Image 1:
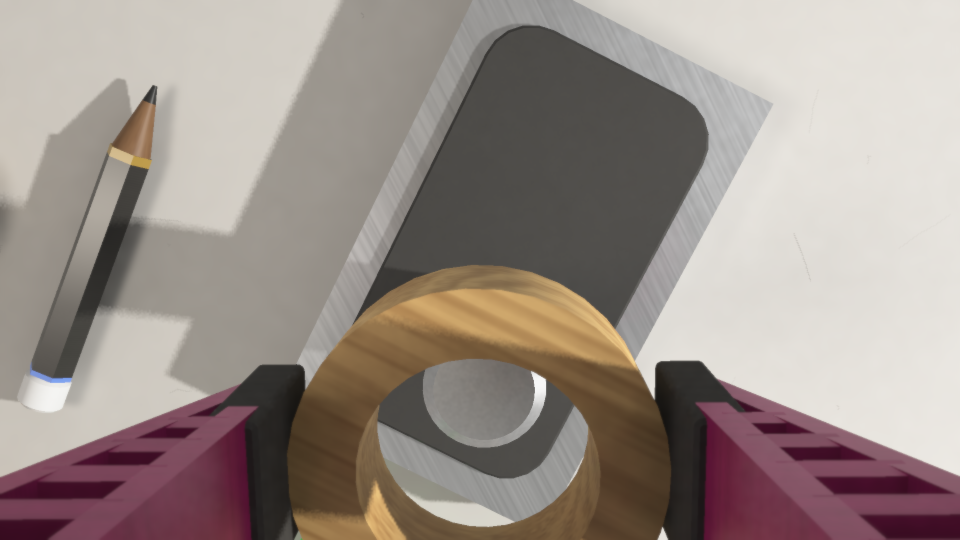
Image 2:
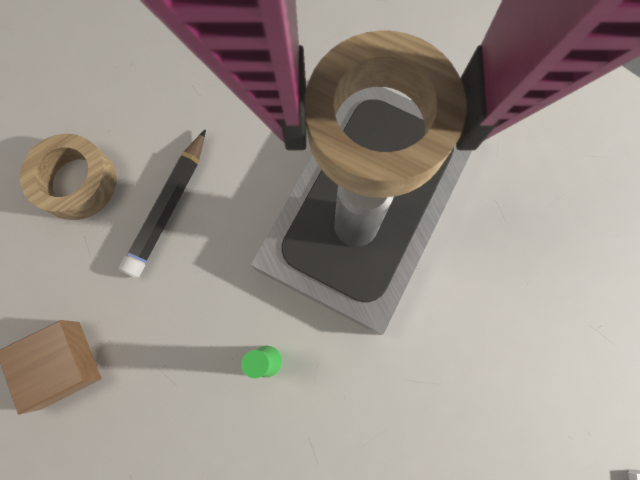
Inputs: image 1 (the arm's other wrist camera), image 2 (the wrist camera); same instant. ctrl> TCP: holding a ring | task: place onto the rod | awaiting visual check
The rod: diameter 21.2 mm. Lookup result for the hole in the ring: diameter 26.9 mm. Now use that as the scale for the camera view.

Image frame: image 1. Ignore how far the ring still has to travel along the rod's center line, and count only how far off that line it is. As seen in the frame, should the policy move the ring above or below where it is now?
Below
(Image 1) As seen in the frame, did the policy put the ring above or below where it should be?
Above
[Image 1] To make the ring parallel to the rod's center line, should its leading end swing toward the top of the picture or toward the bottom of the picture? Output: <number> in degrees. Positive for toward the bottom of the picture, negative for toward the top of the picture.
2.4
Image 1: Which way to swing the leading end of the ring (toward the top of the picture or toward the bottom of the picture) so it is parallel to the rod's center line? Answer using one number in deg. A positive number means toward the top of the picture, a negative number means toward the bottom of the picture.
-2.4
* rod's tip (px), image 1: (484, 390)
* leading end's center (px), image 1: (482, 427)
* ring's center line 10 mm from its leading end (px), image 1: (479, 457)
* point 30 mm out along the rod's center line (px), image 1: (480, 448)
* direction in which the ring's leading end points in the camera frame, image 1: [0.04, -0.17, 0.98]
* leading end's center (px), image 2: (379, 128)
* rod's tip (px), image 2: (366, 187)
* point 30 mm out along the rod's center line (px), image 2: (375, 154)
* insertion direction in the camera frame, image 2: [0.00, 0.22, 0.98]
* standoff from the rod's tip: 37.1 mm
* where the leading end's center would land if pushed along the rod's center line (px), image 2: (367, 174)
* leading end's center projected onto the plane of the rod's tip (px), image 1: (486, 361)
